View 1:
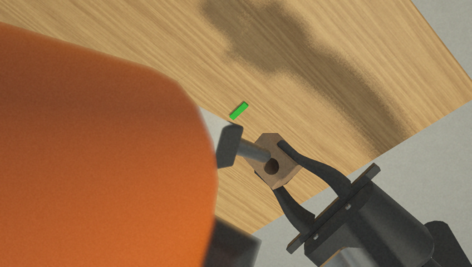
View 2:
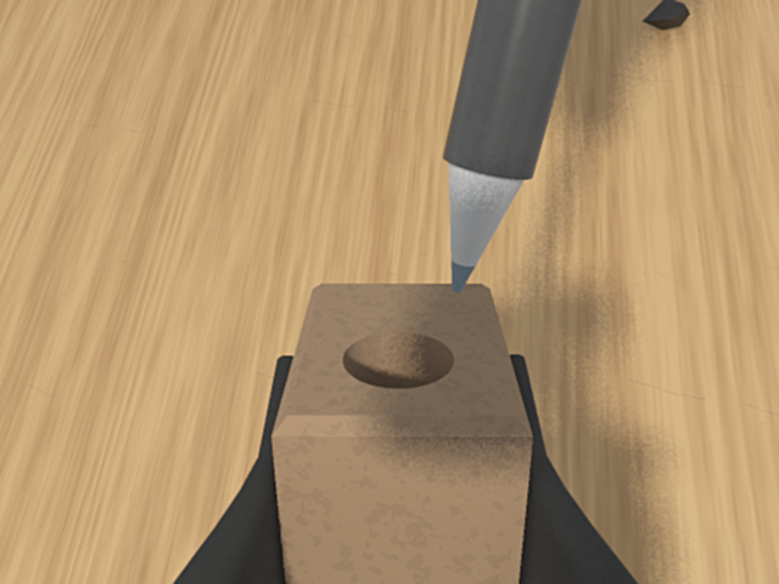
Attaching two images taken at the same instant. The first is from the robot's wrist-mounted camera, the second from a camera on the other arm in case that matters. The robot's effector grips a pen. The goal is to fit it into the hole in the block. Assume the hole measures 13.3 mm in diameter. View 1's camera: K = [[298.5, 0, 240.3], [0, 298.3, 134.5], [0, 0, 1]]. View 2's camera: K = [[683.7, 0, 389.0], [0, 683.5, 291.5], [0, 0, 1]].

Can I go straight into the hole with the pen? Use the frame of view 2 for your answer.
Not yet. Tilt the pen's back end 11° to the left and 3° toward the viewer, pivoting on its leading end. Shift the pen 7 mm to the left and 4 mm toward the viewer. Then slide it straight in.
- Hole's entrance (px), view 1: (271,166)
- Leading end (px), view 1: (270,157)
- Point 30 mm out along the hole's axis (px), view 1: (254,170)
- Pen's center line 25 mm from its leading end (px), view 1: (259,153)
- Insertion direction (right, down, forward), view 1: [0.48, 0.00, 0.88]
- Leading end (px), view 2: (456,291)
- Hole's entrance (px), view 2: (398,358)
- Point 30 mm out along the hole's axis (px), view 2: (397,99)
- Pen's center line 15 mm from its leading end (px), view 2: (487,167)
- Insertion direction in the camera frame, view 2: [0.01, 0.91, 0.42]
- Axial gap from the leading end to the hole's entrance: 7 mm
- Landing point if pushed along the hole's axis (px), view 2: (454,345)
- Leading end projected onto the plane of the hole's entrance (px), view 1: (273,157)

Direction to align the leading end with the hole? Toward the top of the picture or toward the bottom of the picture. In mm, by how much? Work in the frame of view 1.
6 mm down

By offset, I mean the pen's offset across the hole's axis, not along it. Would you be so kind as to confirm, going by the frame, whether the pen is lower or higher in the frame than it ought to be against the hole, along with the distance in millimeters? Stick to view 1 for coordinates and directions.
Higher, 6 mm
